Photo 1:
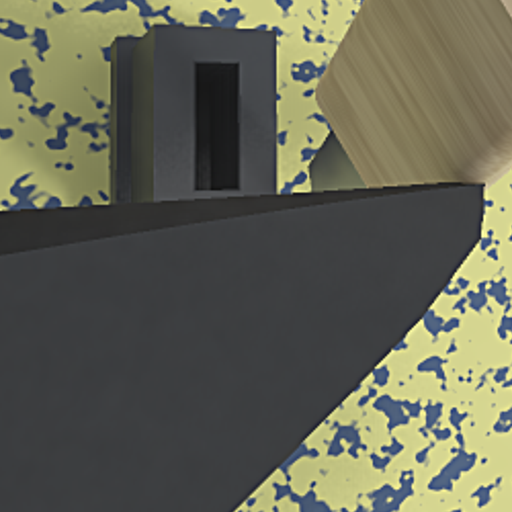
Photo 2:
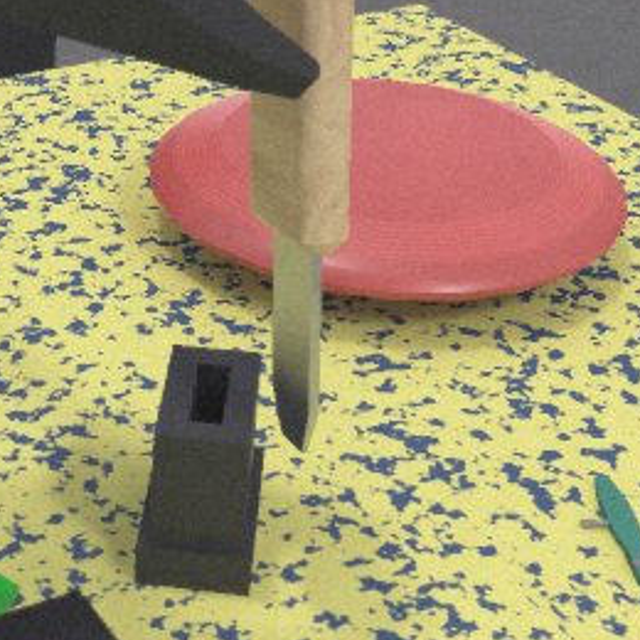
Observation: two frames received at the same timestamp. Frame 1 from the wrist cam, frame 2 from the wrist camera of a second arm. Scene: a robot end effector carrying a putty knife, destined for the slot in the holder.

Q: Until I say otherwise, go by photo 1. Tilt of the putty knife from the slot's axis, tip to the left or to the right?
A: Right
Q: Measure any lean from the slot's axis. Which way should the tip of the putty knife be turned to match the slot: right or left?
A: Left
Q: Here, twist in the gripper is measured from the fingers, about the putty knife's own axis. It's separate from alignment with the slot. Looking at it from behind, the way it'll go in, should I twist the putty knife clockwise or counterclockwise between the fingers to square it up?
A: clockwise
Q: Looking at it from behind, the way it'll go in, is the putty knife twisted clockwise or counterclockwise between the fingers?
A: counterclockwise
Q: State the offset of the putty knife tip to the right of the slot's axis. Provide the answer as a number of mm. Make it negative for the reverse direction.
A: 15.9
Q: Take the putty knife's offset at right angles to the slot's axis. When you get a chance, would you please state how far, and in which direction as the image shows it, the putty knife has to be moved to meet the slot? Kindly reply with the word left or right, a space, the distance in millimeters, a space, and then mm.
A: left 15.9 mm
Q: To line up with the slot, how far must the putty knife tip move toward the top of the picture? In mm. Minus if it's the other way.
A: 12.9
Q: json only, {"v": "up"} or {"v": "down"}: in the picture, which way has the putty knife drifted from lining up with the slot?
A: {"v": "down"}
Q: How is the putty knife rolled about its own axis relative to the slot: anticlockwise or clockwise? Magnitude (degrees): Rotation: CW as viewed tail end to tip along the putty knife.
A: 26° anticlockwise
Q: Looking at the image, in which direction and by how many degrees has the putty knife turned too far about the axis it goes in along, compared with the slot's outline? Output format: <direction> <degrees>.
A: counterclockwise 26
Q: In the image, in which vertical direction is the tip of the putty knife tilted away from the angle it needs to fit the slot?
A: Down
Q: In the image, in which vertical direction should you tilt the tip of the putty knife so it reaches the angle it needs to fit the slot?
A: Up
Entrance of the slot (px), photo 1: (217, 125)
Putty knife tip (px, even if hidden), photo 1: (329, 219)
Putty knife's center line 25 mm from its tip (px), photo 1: (364, 176)
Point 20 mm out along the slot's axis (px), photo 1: (248, 108)
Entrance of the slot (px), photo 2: (210, 392)
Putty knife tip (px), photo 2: (294, 443)
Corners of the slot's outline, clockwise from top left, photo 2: (199, 362), (230, 365), (221, 423), (188, 420)
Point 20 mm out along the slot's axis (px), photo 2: (217, 291)
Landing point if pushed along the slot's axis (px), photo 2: (293, 448)
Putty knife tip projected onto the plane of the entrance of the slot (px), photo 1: (327, 219)
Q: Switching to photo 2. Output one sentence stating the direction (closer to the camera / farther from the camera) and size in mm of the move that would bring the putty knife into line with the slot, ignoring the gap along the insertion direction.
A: Move it 14.4 mm farther from the camera.
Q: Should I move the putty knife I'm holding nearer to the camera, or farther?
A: I should move it farther.
